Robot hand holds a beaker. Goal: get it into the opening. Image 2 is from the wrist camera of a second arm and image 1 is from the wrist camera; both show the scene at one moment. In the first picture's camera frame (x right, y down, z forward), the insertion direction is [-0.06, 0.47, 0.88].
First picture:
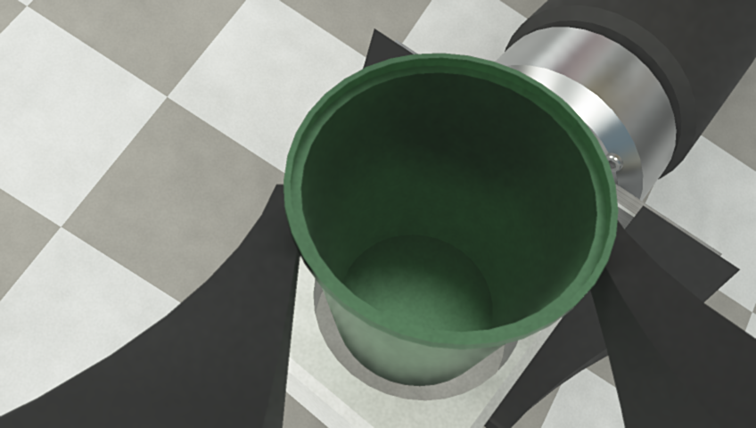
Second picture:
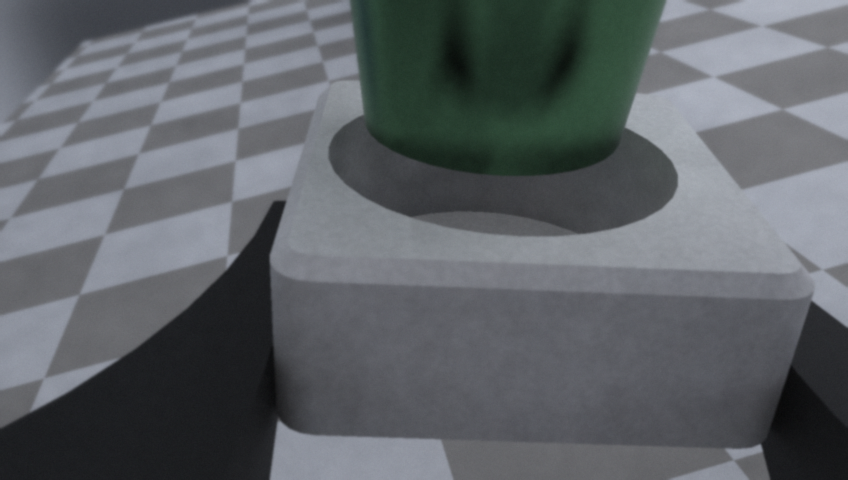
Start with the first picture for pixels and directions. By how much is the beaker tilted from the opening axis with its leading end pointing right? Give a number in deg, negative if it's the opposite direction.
0
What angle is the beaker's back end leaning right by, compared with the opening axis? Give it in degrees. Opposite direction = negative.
0
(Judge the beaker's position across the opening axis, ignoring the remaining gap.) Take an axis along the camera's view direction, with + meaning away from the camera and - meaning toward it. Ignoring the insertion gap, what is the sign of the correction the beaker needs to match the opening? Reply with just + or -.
+
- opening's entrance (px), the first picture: (419, 294)
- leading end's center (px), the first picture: (415, 305)
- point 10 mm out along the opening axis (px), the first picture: (425, 275)
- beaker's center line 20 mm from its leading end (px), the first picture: (427, 265)
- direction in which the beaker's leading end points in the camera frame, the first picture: [-0.06, 0.47, 0.88]
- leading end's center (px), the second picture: (491, 123)
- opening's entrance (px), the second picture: (501, 154)
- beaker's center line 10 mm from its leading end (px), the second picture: (498, 50)
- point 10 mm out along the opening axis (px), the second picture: (509, 80)
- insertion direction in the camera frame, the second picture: [-0.05, 0.88, 0.48]
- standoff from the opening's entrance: 2.9 mm
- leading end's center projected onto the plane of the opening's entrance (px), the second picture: (489, 143)
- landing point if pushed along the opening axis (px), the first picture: (414, 310)
